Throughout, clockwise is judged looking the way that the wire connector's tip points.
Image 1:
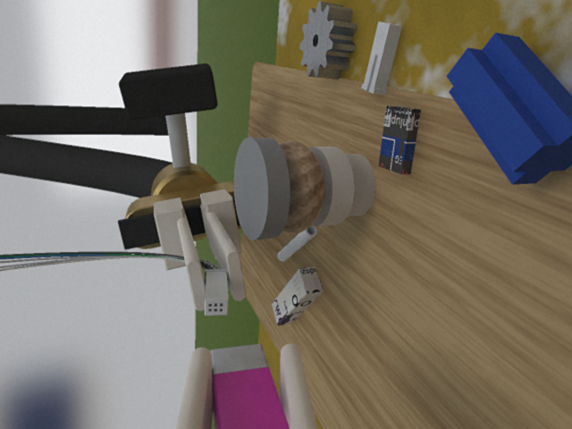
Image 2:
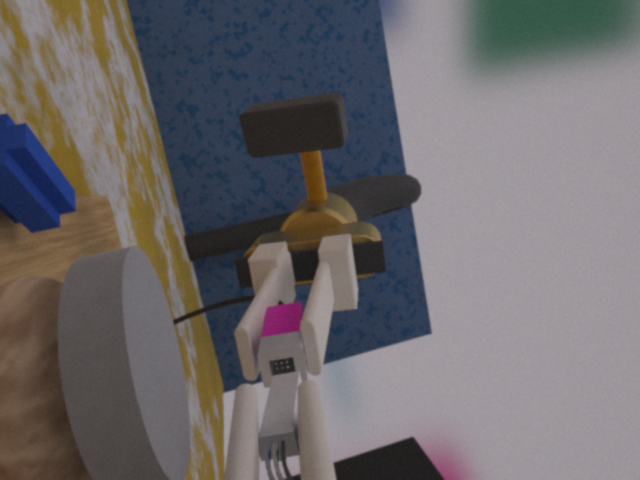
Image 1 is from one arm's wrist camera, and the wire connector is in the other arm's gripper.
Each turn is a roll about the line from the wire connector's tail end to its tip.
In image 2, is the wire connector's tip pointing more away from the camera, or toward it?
away
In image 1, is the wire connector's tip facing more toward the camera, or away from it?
toward
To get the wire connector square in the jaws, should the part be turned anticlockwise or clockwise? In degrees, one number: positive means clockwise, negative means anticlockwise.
12
